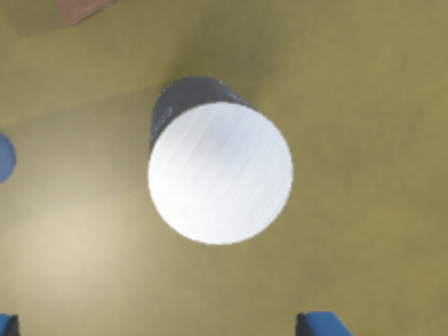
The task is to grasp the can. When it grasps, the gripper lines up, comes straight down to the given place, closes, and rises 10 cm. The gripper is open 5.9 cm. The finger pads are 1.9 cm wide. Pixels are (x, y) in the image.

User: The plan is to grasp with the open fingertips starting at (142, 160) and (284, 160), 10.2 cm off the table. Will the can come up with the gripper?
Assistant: Yes
